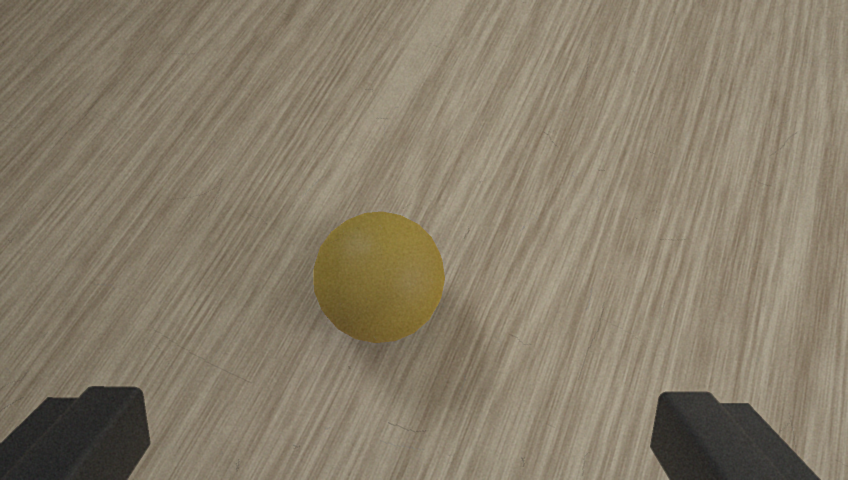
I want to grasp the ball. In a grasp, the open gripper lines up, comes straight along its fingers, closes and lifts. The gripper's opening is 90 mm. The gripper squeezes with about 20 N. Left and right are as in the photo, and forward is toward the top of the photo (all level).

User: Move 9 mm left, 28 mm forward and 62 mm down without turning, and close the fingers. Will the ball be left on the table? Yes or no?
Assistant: Yes

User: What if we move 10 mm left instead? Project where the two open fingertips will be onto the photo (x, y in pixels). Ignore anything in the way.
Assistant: [89, 416] and [597, 420]

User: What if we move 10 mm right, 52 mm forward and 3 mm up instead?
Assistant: [240, 163] and [659, 172]
